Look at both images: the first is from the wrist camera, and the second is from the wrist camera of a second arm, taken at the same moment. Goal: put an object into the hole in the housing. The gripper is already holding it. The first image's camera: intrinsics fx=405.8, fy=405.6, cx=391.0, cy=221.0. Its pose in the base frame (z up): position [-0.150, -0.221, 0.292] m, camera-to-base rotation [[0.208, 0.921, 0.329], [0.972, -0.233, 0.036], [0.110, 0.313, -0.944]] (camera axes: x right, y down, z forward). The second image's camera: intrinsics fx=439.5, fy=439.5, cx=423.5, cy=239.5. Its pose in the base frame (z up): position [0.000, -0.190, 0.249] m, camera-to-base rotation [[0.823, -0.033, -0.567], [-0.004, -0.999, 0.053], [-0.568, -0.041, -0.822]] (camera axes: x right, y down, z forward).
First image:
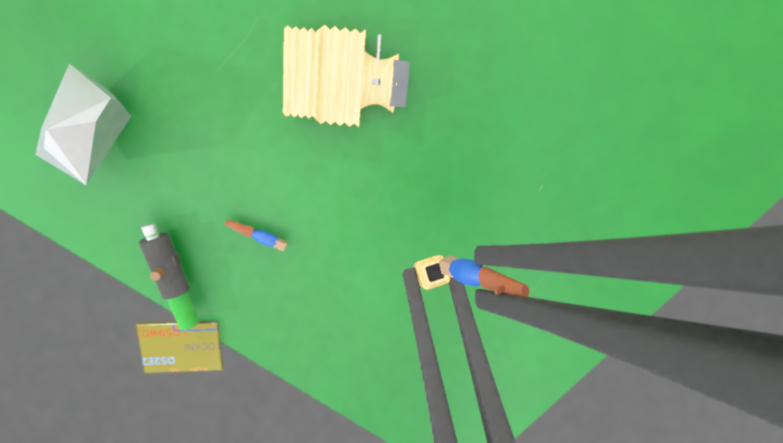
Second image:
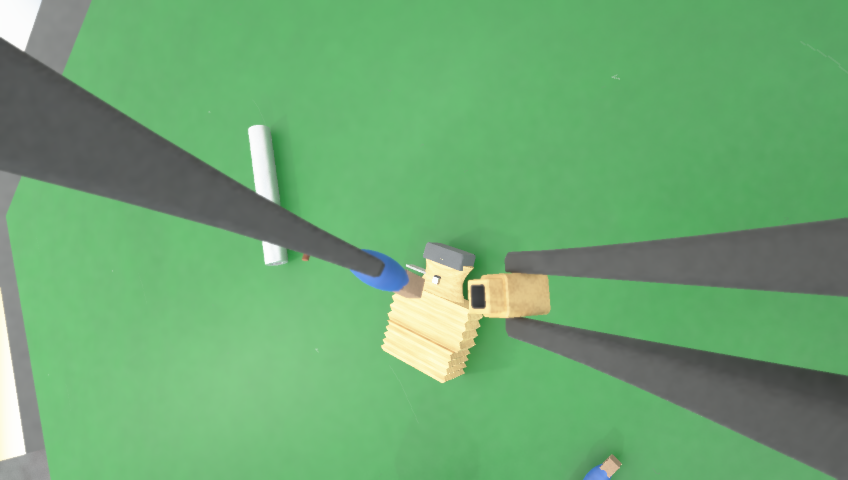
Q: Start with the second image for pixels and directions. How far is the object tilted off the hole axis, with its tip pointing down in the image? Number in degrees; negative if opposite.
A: 19

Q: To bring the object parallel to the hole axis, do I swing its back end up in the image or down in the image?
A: down

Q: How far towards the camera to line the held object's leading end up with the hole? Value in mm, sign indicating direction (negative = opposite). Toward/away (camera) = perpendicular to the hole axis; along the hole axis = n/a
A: 2.7

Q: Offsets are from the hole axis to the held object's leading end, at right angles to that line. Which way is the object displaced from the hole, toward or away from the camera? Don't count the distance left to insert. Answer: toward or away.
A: away

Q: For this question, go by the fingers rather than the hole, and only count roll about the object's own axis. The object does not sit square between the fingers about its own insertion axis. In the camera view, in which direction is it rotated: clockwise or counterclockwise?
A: Counterclockwise

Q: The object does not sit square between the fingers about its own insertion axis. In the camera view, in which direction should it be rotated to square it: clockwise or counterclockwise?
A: Clockwise

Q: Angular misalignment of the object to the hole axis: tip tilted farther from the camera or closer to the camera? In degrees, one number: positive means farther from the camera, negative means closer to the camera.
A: 19

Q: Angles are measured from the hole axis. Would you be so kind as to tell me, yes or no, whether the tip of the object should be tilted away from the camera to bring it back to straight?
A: No

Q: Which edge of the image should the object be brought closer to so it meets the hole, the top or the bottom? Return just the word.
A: bottom

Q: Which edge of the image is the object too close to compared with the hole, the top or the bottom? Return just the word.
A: top
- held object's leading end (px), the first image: (445, 264)
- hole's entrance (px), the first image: (434, 272)
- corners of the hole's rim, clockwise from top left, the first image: (425, 267), (439, 262), (444, 277), (430, 281)
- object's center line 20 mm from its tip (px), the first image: (475, 274)
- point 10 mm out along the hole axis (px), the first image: (437, 272)
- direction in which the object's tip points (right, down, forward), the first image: [-0.42, -0.08, 0.90]
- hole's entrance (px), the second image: (477, 296)
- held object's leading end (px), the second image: (415, 288)
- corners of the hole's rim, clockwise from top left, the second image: (470, 285), (484, 285), (485, 307), (471, 307)
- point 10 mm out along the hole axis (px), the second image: (450, 298)
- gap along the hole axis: 20.2 mm
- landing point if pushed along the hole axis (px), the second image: (472, 286)
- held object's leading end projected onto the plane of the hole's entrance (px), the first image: (439, 264)

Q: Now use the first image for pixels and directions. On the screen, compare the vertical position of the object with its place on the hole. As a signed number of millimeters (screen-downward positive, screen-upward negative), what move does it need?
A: +3.5 mm

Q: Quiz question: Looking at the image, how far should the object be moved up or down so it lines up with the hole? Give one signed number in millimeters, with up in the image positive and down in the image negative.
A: -3.5 mm

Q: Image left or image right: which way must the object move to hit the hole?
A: Image left

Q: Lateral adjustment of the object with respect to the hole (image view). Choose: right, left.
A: Left
